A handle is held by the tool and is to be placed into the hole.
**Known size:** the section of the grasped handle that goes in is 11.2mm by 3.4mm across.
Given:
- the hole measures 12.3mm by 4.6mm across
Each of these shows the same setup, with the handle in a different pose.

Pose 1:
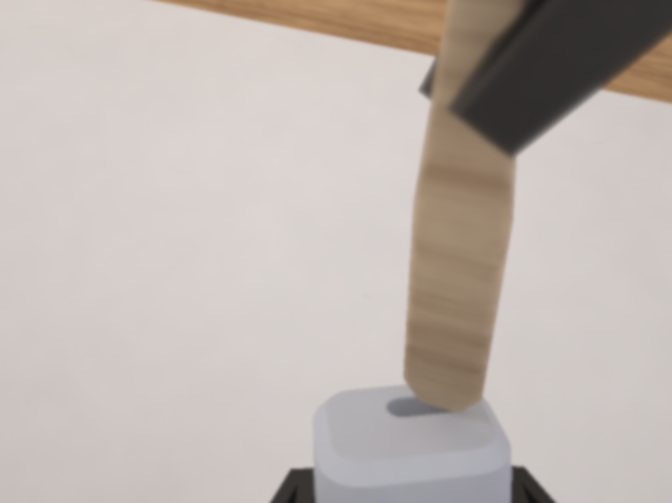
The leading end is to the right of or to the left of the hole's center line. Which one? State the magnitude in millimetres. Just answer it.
1.7 mm right

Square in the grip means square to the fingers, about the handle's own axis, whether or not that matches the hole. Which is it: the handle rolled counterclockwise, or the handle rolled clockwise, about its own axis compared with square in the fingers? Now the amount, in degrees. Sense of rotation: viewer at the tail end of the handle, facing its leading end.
27 deg clockwise

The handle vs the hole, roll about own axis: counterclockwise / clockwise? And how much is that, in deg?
26 deg clockwise

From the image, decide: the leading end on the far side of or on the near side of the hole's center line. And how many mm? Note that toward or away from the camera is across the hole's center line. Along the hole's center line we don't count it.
1.3 mm to the near side
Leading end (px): [440, 400]

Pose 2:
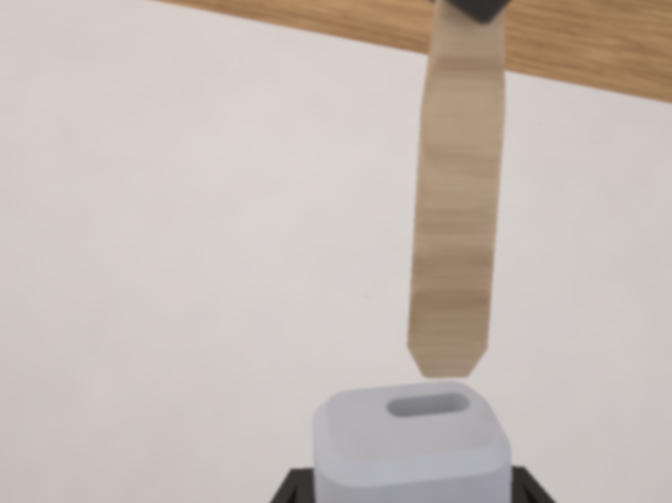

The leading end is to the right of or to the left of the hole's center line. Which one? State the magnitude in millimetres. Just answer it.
2.4 mm right

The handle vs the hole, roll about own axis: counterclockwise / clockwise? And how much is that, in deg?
0 deg

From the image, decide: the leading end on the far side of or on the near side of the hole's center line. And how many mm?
3.9 mm to the near side
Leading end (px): [445, 374]

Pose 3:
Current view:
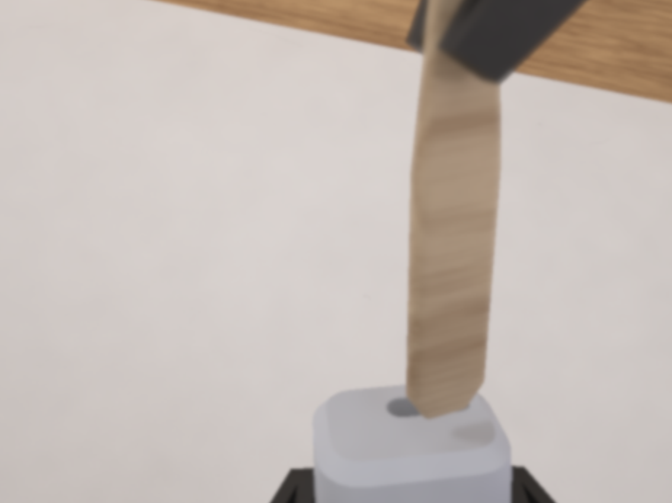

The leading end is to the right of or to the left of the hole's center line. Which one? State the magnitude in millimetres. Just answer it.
2.2 mm right

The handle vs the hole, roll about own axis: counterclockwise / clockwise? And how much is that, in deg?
12 deg counterclockwise

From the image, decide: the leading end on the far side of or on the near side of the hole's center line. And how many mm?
6.0 mm to the near side
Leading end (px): [444, 408]

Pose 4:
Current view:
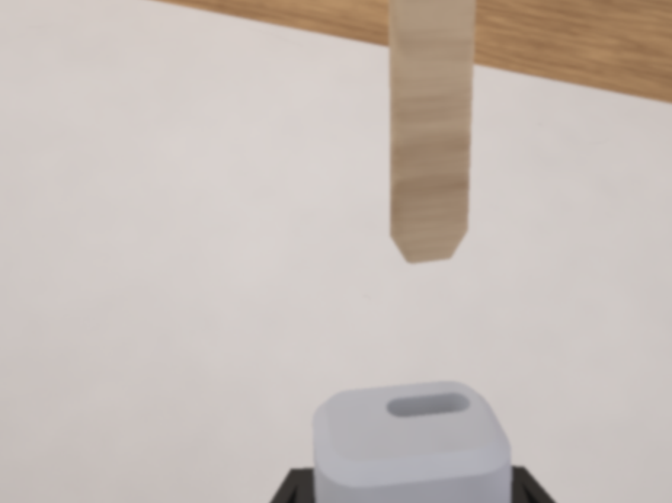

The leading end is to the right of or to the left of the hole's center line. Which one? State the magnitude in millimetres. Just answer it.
0.2 mm right

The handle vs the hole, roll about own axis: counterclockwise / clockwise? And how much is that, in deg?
5 deg counterclockwise

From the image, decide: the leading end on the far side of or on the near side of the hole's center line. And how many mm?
0.1 mm to the near side
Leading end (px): [428, 258]

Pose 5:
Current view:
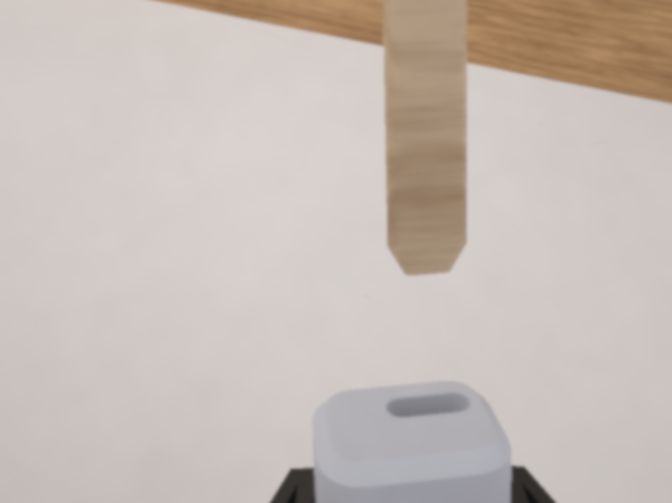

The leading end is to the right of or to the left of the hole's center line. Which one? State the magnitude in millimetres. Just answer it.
0.0 mm

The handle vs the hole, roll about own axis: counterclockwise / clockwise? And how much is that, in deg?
0 deg

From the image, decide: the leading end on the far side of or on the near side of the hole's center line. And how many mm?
0.0 mm
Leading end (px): [427, 271]

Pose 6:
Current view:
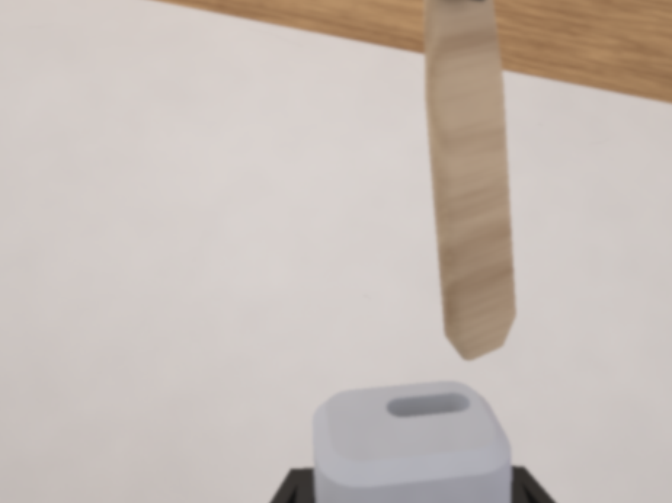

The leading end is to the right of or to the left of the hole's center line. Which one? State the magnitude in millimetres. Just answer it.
7.5 mm right

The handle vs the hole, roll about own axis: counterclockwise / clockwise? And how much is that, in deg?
20 deg counterclockwise

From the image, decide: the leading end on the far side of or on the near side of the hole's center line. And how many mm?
3.2 mm to the near side
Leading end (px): [482, 350]

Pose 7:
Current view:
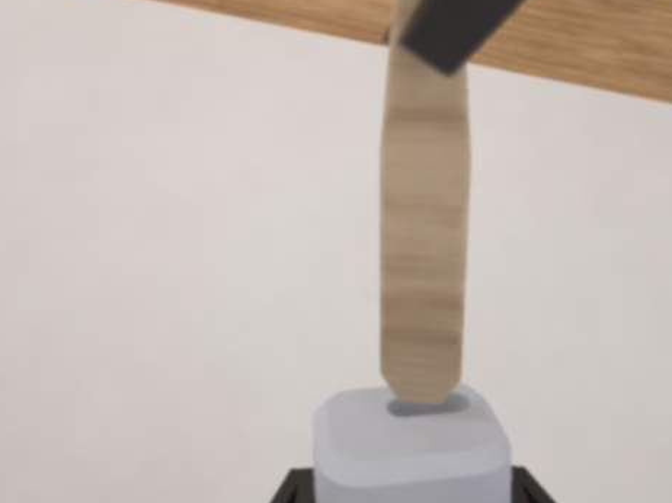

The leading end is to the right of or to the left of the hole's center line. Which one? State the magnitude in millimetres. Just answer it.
1.2 mm left

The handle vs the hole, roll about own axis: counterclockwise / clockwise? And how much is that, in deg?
15 deg clockwise

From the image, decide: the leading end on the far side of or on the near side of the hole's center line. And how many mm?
3.0 mm to the near side
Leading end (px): [419, 397]

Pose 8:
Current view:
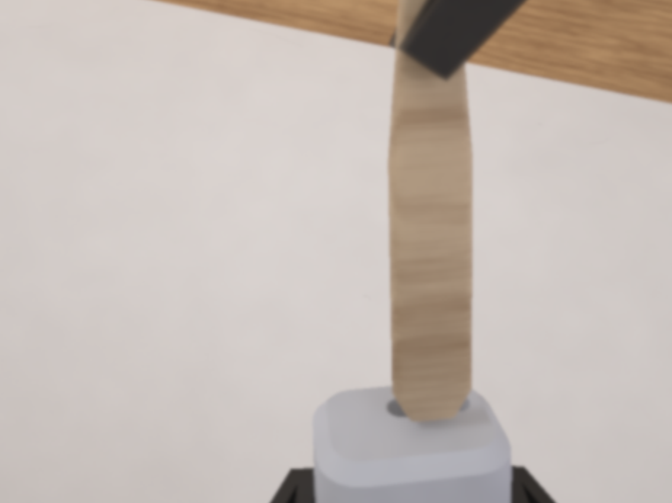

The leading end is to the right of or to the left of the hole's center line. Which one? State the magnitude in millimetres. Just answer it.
0.5 mm right

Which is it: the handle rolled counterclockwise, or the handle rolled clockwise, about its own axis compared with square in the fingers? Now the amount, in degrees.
0 deg

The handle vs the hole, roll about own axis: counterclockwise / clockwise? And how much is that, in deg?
0 deg

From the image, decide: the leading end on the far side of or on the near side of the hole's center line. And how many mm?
4.0 mm to the near side
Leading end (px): [432, 415]
